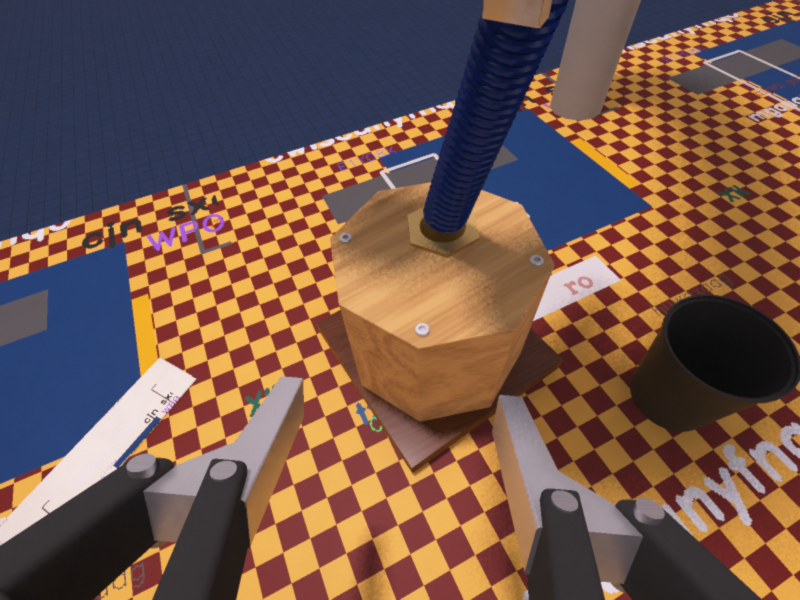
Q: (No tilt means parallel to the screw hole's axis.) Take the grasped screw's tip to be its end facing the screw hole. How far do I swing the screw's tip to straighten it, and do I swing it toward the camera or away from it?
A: 11°, toward the camera

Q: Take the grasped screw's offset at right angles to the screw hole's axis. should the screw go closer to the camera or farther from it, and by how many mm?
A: farther from the camera, 3.1 mm

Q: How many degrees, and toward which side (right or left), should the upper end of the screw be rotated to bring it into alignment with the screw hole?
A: 11° to the left

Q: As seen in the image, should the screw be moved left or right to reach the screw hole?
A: Left
